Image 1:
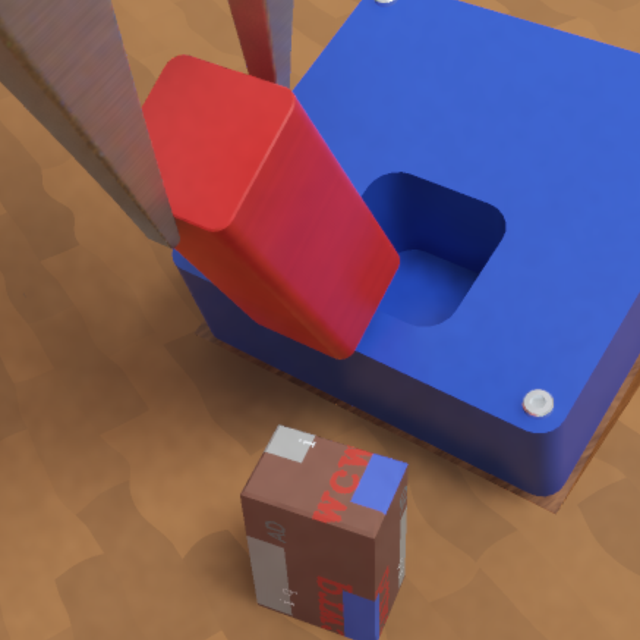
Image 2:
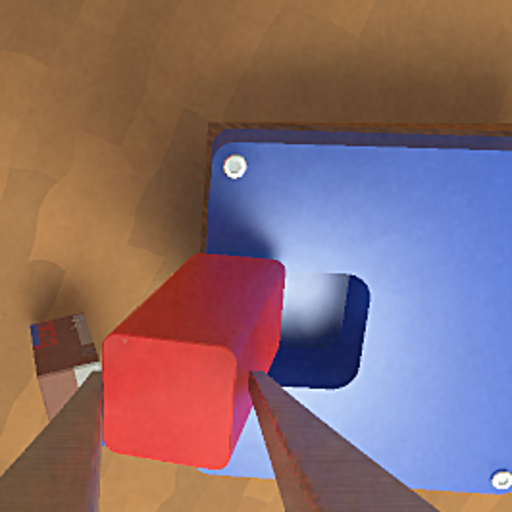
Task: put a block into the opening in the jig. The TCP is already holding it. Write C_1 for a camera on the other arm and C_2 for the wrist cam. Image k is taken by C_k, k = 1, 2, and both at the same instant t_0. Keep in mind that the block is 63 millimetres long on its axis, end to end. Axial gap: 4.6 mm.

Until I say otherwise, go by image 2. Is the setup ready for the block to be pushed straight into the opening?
Not yet. Swing the block's back end 12° right and 4° away from the camera, pivoting on its tip. Shift the block 15 mm right and 13 mm away from the camera. Then push it straight in.
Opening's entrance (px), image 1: [410, 246]
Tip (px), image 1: [324, 287]
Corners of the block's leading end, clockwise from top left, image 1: [303, 215], [405, 254], [348, 364], [247, 319]
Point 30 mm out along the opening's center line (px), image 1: [390, 153]
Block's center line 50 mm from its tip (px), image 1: [229, 177]
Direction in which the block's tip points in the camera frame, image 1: [0.35, 0.29, 0.89]
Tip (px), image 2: [233, 303]
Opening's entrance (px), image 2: [301, 331]
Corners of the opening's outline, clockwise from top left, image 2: [244, 269], [374, 275], [355, 391], [234, 383]
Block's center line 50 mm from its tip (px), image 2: [183, 376]
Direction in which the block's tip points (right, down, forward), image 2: [0.32, -0.38, 0.87]
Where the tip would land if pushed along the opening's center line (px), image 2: [233, 297]
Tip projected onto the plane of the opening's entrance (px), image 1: [329, 299]
